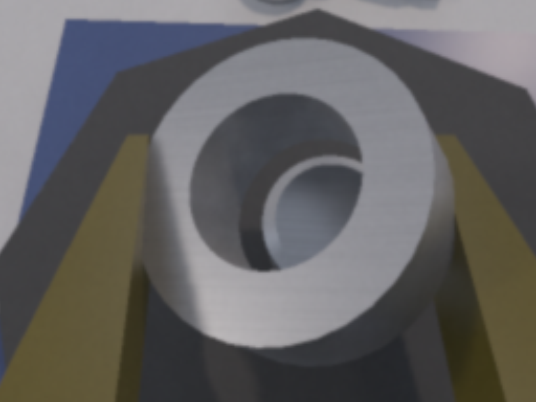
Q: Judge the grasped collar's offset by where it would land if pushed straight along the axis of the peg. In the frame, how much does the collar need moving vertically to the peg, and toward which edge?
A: 1.5 mm, toward the top edge
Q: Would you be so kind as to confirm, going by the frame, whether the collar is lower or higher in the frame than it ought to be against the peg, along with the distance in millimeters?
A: Lower, 1.5 mm
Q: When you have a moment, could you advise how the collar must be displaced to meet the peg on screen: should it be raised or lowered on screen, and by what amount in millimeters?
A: Raised, 1.5 mm
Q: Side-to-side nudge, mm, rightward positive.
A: 2.8 mm
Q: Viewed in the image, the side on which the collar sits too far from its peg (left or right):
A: Left
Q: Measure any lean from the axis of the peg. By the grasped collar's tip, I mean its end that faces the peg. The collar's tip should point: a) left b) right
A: a
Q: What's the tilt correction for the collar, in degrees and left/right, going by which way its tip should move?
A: 19° left
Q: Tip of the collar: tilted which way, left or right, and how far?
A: 19° to the right
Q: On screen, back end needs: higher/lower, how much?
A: Lower, 3°
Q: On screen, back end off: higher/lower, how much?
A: Higher, 3°
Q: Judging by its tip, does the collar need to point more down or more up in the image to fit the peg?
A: up
